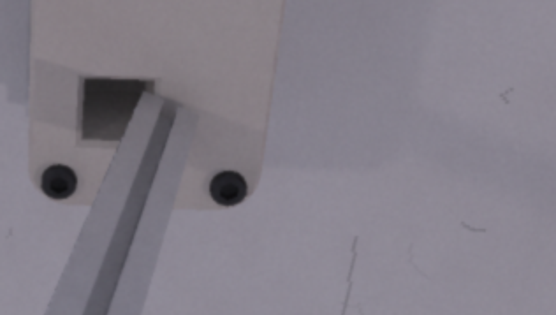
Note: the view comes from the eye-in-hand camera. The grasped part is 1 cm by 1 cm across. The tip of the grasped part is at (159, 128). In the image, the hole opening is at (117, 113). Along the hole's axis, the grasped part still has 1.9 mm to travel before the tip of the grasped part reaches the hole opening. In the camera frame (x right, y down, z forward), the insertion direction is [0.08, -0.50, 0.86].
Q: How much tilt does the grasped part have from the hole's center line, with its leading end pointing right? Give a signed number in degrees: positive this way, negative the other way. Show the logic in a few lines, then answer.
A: Leading end at (159, 128)
50 mm back along its center line: (103, 280)
If it were straight, that would be at (182, 312)
The difference has a component of 76.0 px left
At about 7.97 px/mm, that's 76.0 / 7.97 = 9.5 mm
Its tail end leans asin(9.5 / 50) = 11° that way, so its leading end points right
=> 11
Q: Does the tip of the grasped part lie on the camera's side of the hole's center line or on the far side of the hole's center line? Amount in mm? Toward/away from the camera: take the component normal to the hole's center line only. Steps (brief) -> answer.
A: Leading end at (159, 128), hole at (117, 113)
Gap along the axis ≈ 1.9 mm
Pushed straight in, it lands at (158, 123)
Its miss has a component of 14.1 px away from the camera
Scale that way ≈ 5.32 px/mm
Offset = 14.1 / 5.32 = 2.7 mm
=> 2.7 mm to the far side
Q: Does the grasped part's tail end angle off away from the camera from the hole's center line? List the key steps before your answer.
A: Leading end at (159, 128)
50 mm back along its center line: (103, 280)
If it were straight, that would be at (182, 312)
The difference has a component of 32.5 px towards the camera
At about 6.4 px/mm, that's 32.5 / 6.4 = 5.1 mm
Its tail end leans asin(5.1 / 50) = 6° that way, so its leading end points away from the camera
=> no
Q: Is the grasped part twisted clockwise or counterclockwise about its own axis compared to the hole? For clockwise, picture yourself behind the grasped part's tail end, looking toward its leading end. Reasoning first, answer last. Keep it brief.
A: Across its leading end, its midline runs from (131, 116) to (187, 141)
Matched to the hole, that would run from (129, 124) to (189, 132)
So it's rolled about 19° clockwise
=> clockwise
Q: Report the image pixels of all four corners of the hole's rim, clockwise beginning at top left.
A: (84, 80), (155, 82), (150, 144), (81, 142)
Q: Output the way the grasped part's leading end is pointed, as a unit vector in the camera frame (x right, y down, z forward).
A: [0.28, -0.42, 0.86]
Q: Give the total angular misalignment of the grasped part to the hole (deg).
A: 12
